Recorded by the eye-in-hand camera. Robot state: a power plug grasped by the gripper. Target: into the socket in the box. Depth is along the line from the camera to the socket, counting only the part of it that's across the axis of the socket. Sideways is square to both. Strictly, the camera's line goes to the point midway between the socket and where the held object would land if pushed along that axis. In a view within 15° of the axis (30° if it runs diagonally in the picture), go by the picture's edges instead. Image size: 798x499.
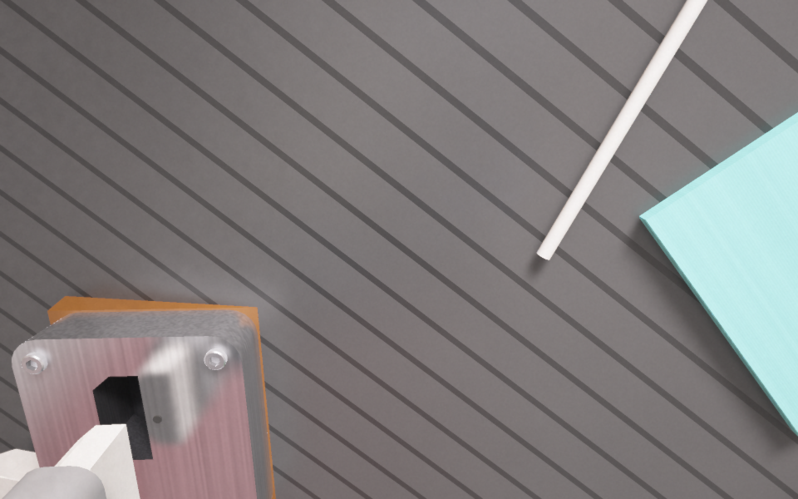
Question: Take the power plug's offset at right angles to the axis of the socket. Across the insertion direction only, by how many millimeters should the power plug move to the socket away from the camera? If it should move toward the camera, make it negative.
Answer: -2 mm
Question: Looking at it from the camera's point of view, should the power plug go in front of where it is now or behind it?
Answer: front
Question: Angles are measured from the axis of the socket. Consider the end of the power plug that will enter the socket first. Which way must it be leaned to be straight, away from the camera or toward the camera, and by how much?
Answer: Toward the camera, 2°
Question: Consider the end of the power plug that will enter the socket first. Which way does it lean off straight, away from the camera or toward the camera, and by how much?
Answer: Away from the camera, 2°
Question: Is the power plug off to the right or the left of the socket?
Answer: It's off to the right.
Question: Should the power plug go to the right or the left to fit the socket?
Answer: It should go to the left.
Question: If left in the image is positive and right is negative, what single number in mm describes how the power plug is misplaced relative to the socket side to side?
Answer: -5 mm
